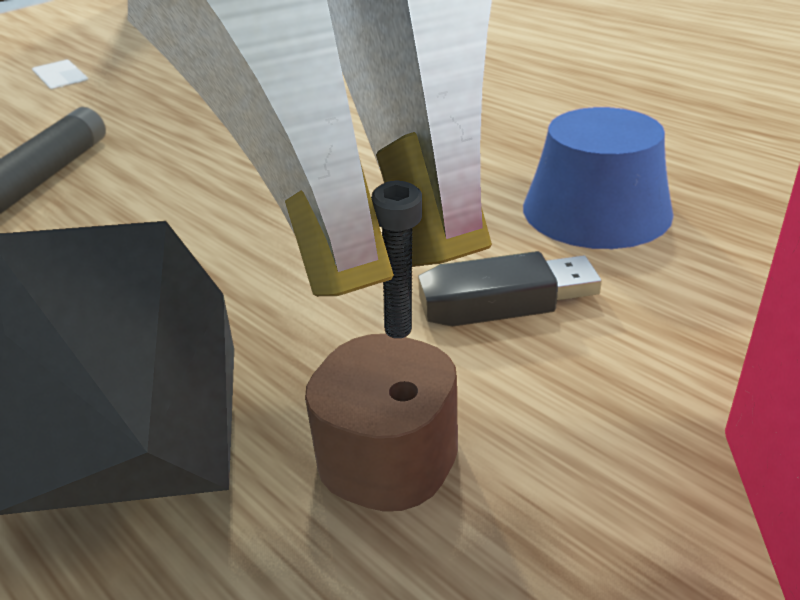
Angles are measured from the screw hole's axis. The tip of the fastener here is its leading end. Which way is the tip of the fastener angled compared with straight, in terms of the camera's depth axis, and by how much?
Away from the camera, 5°

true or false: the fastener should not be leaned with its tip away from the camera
true

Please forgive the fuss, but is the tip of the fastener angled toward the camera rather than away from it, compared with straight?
No

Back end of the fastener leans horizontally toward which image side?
Right
